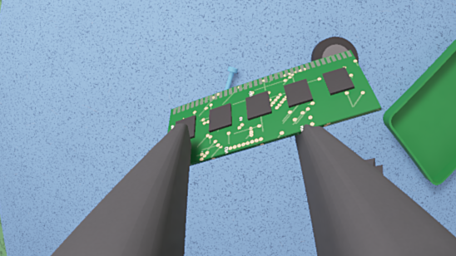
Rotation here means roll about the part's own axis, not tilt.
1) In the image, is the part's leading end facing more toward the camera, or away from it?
away
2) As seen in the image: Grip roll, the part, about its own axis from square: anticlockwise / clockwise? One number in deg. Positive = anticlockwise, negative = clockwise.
18.5
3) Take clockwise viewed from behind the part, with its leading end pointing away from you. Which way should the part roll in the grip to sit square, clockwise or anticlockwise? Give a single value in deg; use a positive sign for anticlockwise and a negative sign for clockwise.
-18.5
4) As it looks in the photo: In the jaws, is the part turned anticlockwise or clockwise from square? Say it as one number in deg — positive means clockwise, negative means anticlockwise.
-18.5
